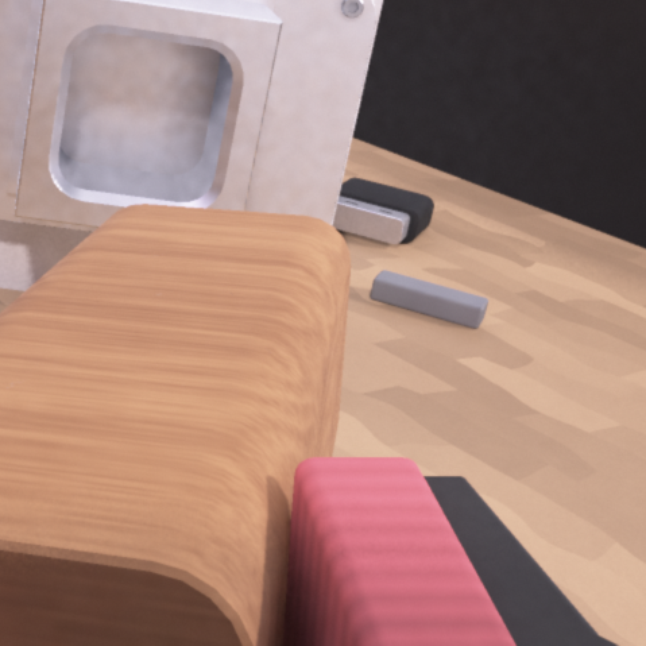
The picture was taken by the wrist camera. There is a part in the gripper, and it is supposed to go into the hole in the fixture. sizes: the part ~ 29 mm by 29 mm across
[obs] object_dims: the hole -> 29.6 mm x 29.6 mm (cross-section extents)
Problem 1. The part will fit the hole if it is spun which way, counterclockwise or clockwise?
clockwise
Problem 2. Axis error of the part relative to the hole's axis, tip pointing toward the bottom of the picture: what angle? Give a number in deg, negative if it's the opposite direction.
5
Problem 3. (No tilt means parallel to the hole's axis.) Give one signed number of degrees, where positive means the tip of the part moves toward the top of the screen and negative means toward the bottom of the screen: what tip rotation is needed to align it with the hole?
5
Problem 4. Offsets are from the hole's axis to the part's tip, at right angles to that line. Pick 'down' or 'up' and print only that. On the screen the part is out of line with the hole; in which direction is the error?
down
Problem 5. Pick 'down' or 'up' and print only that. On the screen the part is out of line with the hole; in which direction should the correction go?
up
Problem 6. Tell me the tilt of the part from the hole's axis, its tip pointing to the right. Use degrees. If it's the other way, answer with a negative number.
16
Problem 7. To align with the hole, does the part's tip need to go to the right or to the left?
Left
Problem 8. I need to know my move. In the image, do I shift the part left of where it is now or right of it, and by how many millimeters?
Left of it, 2 mm
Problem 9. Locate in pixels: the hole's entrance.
[145, 121]
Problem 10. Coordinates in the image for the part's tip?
[218, 331]
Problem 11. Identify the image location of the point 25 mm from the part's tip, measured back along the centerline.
[179, 404]
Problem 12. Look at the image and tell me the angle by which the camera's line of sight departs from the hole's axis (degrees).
14
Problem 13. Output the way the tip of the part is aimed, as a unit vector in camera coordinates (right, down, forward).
[0.25, -0.25, 0.94]
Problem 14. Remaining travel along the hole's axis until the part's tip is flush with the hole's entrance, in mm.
Hard to tell from nearly end-on: probably 80 to 104 mm. A side view would help.
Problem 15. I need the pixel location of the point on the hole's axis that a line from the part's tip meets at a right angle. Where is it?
[198, 308]
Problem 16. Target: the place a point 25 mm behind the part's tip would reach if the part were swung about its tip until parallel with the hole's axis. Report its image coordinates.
[248, 429]
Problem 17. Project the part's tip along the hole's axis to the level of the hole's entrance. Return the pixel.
[157, 137]
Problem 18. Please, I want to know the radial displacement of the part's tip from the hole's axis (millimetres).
4
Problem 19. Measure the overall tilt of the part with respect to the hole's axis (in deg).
17
